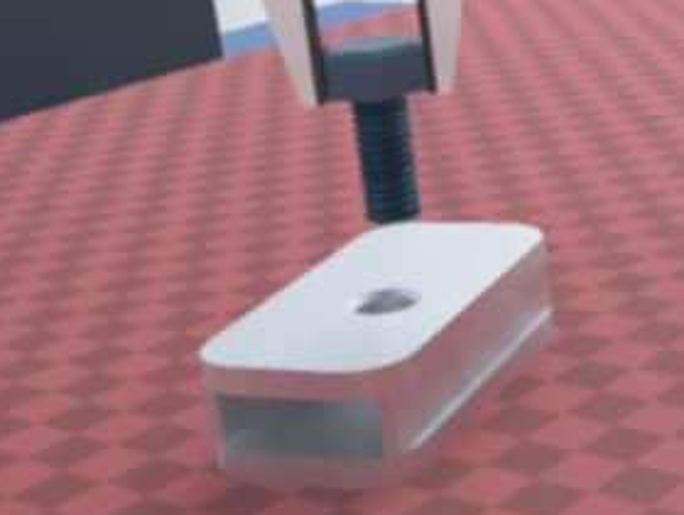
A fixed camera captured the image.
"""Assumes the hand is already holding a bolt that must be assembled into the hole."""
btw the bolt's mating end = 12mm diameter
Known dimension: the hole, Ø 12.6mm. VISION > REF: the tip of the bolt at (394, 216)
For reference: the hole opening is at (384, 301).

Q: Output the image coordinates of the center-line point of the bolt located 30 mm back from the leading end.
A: (374, 68)

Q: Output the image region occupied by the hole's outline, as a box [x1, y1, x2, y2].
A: [353, 290, 415, 312]

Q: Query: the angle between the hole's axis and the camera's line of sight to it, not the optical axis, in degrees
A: 71.0°

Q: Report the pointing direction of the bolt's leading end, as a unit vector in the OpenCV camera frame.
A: [0.09, 0.94, 0.32]

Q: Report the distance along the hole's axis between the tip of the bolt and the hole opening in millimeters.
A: 18.6 mm

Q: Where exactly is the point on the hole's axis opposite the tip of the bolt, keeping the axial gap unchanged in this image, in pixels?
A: (372, 214)

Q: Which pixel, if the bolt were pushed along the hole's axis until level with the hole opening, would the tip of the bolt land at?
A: (405, 304)

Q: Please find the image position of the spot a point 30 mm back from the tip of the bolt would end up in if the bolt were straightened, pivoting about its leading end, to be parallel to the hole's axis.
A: (374, 68)

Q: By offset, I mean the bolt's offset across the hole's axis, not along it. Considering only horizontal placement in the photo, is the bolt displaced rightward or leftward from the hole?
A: It's displaced rightward.

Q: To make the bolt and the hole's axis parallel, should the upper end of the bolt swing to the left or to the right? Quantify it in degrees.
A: 0.0°

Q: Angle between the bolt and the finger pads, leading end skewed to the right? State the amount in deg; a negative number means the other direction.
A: 0.0
